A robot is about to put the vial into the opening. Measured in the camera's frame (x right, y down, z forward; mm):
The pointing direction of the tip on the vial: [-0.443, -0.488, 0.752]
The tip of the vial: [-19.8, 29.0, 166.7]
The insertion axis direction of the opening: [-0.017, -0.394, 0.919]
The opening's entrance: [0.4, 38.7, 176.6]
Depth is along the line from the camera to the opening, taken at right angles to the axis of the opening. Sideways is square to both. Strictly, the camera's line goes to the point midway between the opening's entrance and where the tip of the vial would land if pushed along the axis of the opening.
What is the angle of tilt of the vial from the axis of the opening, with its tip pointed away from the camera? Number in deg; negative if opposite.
-8

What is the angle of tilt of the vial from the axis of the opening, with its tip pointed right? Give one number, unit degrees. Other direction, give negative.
-26

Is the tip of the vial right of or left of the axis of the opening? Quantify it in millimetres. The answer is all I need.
21.1 mm left

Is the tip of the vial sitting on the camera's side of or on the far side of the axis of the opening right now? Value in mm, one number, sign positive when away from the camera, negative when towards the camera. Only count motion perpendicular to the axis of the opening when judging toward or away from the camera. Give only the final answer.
-11.3
